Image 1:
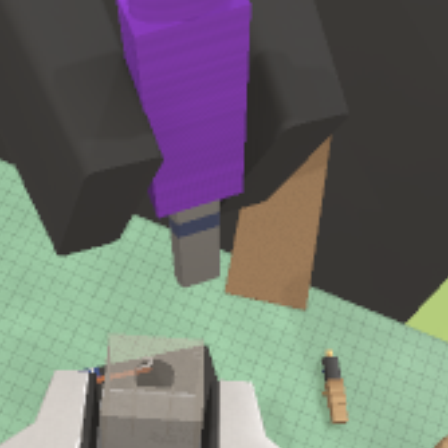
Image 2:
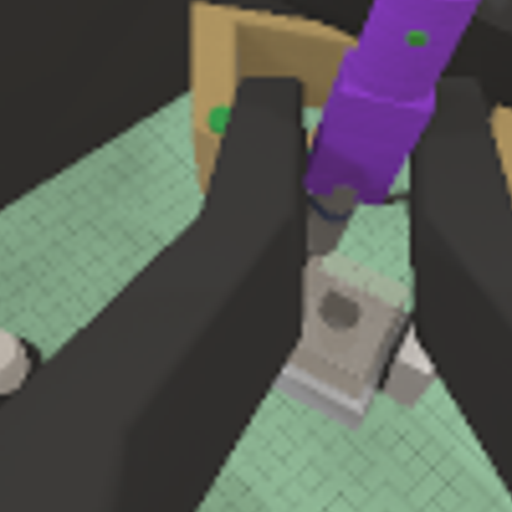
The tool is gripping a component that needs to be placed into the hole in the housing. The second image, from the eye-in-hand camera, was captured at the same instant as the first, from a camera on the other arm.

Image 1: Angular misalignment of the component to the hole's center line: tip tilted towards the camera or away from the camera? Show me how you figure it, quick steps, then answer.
If it were straight, the component would be seen about 42° from end-on
It's seen about 33° from end-on
Its rear end leans 42 - 33 = 9° towards the camera, so its tip points away from the camera
So: away

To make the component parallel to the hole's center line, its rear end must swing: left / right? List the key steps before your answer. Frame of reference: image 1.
Tip at [197, 273]
30 mm back along its center line: [186, 76]
If it were straight, that would be at [229, 39]
The difference has a component of 38.5 px left
At about 11.83 px/mm, that's 38.5 / 11.83 = 3.3 mm
Its rear end leans asin(3.3 / 30) = 6° that way, so its tip points right
So: right

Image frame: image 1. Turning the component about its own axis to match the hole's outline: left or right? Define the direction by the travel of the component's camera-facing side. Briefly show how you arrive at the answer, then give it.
Across its tip, its midline runs from [175, 279] to [218, 266]
Matched to the hole, that would run from [174, 273] to [219, 273]
So it's rolled about 20° right
So: left

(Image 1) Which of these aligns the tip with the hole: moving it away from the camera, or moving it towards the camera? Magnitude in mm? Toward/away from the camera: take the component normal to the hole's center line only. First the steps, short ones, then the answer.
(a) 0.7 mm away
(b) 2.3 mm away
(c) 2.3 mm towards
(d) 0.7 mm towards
Image 1: tip at [197, 273], hole at [154, 376]
Image 2: tip at [317, 236], hole at [339, 308]
Let g be the gap along the axis, d the offset away from image 1's camera, and s the offset to the right in image 1
s ≈ 4.2 mm
In image 1 it looks 12.8 mm out along the axis: 0.55 g + 0.83 d - 0.03 s = 12.8
In image 2 it looks 8.6 mm out along the axis: 0.25 g - 0.87 d + 0.43 s = 8.6
Solving: g = 24.6 mm, d = -0.7 mm
So: a
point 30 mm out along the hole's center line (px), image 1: [165, 232]
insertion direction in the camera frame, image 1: [-0.06, 0.55, 0.83]
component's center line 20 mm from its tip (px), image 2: [351, 163]
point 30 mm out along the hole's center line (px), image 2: [345, 244]
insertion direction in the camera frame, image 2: [-0.04, 0.38, 0.92]
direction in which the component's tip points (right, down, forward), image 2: [-0.21, 0.46, 0.86]
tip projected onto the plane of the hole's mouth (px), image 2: [317, 289]
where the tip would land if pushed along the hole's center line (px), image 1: [182, 383]
